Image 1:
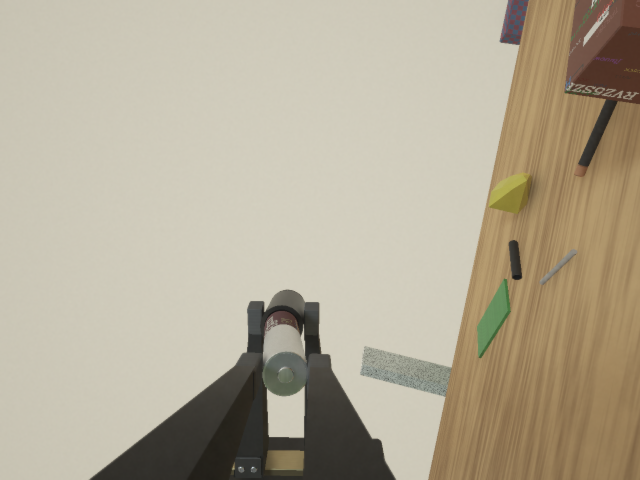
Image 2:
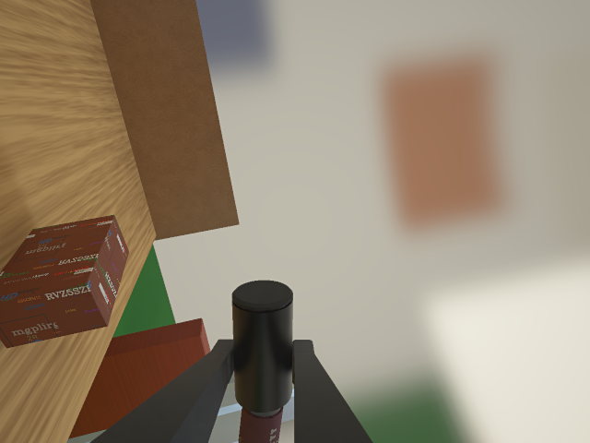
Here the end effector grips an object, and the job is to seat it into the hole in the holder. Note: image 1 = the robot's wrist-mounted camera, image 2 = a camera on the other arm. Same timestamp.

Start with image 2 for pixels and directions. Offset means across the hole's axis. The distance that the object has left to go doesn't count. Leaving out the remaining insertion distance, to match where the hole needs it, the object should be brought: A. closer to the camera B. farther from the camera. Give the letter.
A
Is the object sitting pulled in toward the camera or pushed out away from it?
Pushed out away from the camera, 1.8 mm.
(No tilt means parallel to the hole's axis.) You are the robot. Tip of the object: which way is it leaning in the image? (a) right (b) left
a
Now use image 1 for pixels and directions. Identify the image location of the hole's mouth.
[281, 326]
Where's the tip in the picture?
[281, 327]
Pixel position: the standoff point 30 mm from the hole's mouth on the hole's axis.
[276, 343]
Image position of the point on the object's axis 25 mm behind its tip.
[282, 341]
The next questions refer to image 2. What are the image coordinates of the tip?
[263, 402]
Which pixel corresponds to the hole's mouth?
[263, 391]
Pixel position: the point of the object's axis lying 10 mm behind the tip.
[260, 421]
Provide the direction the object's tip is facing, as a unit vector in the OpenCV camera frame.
[0.13, -0.96, -0.24]
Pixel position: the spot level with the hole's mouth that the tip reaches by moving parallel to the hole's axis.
[263, 388]
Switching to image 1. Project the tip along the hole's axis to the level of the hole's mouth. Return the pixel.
[282, 323]
